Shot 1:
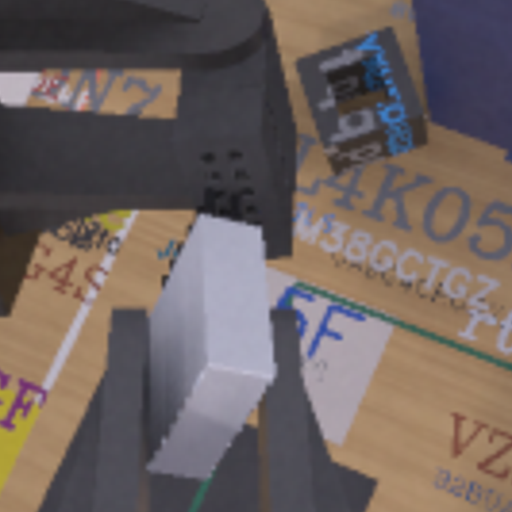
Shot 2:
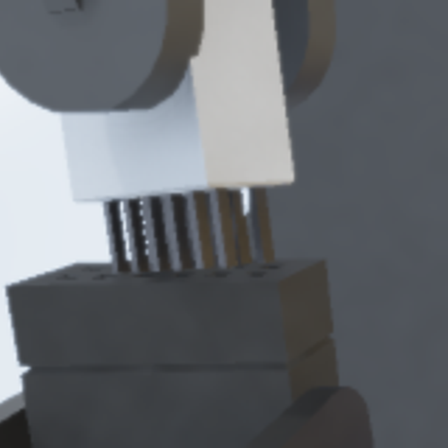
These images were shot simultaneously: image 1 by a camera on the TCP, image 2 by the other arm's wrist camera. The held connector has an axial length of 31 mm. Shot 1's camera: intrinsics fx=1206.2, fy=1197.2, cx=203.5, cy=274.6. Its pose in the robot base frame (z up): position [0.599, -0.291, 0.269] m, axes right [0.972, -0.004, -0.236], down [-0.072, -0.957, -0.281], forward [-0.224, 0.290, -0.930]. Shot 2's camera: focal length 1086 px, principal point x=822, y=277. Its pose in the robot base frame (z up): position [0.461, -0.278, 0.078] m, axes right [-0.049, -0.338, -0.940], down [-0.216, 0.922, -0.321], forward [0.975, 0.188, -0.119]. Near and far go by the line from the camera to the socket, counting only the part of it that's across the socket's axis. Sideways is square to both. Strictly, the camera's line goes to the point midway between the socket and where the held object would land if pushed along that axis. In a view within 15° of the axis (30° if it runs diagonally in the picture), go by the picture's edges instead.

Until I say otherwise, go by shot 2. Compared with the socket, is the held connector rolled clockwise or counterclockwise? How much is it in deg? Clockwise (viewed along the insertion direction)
32 degrees clockwise
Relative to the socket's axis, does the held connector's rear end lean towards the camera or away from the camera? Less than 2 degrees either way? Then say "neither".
away
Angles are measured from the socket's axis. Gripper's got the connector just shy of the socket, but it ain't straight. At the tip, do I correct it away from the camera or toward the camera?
Away
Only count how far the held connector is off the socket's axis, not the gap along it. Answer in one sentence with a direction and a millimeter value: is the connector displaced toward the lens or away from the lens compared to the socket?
It is displaced 7.5 mm toward the lens.
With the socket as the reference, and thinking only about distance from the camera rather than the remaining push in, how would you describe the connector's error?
Closer to the camera than the target
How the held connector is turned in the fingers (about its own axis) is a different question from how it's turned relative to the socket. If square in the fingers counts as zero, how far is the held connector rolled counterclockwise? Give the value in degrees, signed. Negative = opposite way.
-20
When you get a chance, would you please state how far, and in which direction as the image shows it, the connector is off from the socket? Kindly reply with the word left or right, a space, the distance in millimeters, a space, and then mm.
right 1.5 mm
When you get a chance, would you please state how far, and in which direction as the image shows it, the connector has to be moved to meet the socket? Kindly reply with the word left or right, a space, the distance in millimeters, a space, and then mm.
left 1.5 mm
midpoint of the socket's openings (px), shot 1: x=235, y=202
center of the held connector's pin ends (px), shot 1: x=199, y=238
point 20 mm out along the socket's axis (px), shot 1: x=225, y=330
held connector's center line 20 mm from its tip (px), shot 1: x=204, y=355
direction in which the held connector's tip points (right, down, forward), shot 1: [-0.04, -0.74, 0.67]
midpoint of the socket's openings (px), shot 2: x=173, y=271
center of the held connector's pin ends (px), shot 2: x=191, y=267
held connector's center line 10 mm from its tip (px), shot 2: x=176, y=160
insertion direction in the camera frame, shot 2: [0.01, 0.98, 0.22]
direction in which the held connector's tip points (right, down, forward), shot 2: [0.08, 0.99, 0.09]
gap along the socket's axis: 1.5 mm
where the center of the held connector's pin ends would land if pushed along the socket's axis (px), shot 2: x=193, y=283
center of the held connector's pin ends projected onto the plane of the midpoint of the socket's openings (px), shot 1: x=199, y=229
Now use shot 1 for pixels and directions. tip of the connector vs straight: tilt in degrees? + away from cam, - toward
+6°
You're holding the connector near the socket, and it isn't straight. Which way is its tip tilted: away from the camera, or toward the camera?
away
